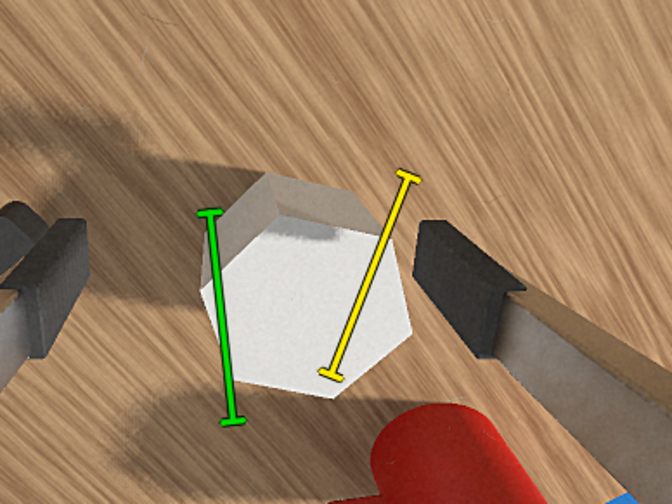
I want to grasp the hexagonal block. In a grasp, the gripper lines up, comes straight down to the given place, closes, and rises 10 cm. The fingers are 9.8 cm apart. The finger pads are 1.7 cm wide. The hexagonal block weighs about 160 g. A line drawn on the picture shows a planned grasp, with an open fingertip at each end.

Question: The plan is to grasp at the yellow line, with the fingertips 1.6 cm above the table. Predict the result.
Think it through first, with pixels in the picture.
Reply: Open fingertips: (331, 374) and (408, 176)
Way in: clear.
The fingers overlap it by 2.8 cm from their tips.
They meet a corner or a slope.
That's too steep for friction to hold.
Answer: It slips out as the fingers close.
